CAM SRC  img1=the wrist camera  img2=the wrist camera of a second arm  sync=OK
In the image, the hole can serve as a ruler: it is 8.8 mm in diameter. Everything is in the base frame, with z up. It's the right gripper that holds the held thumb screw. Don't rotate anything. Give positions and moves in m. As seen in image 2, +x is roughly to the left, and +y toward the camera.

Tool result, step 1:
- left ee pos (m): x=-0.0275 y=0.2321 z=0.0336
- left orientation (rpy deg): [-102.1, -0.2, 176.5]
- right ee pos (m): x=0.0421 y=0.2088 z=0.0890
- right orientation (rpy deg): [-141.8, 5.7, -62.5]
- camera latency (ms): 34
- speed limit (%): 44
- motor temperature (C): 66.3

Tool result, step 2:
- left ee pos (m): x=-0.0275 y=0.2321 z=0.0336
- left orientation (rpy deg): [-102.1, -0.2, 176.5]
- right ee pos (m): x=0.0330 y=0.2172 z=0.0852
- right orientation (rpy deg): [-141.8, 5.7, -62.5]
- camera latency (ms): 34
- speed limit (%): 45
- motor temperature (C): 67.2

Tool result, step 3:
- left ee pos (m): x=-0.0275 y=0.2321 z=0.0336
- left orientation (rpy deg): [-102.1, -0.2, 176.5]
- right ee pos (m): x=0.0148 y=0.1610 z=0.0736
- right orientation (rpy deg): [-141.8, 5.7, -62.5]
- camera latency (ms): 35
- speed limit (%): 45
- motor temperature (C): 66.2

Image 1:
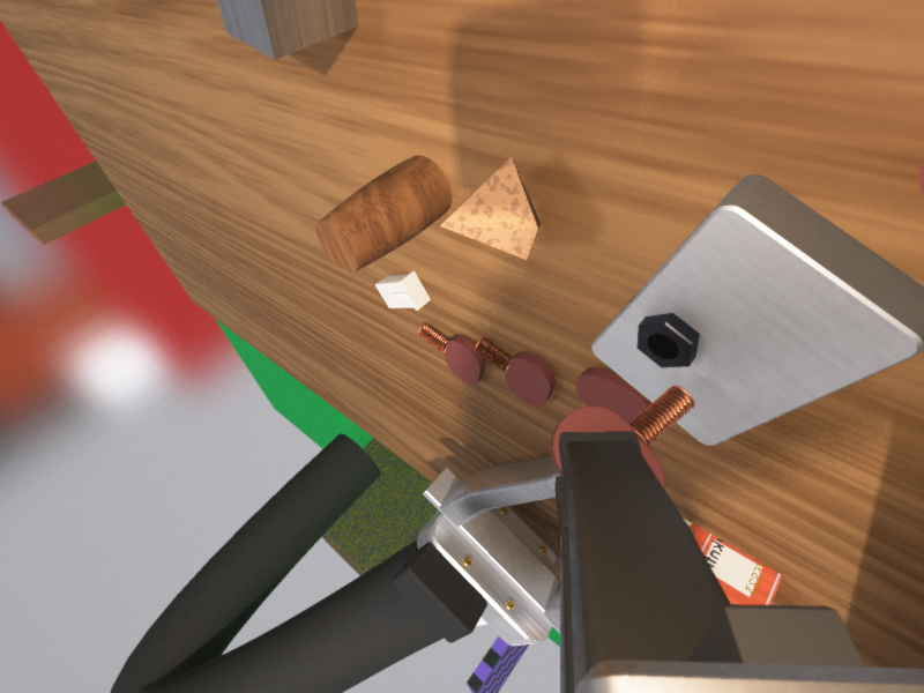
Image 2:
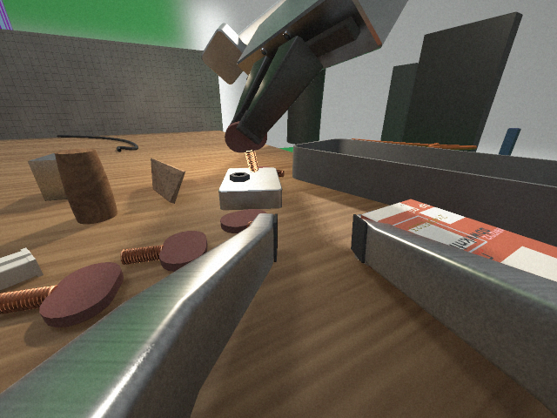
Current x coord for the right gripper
0.0148
